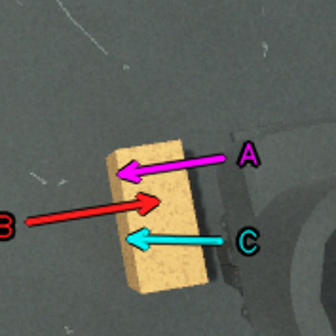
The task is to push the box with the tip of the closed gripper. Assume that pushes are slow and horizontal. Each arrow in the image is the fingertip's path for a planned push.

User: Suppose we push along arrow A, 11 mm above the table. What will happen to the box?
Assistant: It slides, and turns counterclockwise by about 30° (seen from above).
